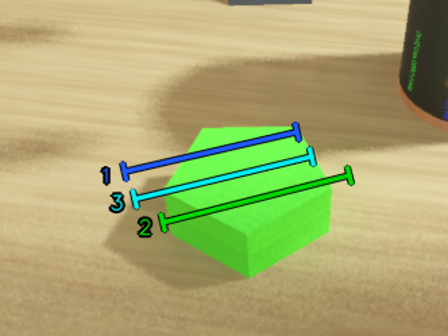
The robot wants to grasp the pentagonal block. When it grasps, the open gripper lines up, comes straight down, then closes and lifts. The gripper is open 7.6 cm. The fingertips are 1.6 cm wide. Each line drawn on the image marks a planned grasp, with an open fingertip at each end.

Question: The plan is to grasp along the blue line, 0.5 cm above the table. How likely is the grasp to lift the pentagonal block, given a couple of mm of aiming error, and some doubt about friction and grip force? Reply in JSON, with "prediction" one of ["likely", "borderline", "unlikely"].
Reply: {"prediction": "unlikely"}
